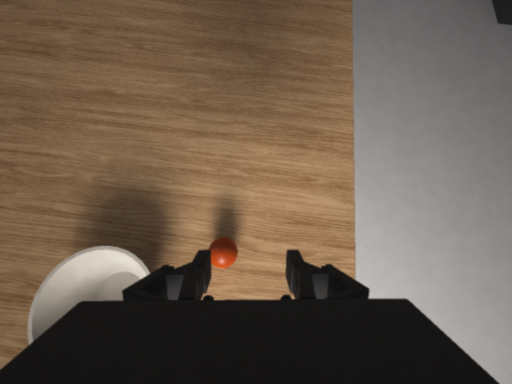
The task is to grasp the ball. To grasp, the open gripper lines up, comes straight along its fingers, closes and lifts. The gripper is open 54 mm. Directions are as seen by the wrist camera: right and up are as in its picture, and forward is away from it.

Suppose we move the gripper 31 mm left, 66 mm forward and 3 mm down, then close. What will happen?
It's held firmly, and lifts cleanly.
